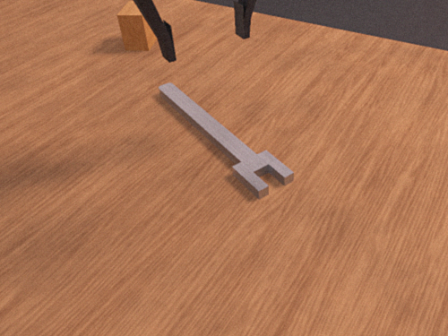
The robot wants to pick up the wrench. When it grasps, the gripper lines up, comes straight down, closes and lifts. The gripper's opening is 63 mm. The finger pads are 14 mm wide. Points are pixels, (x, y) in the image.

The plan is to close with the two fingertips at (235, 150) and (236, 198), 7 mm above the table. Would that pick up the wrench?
No
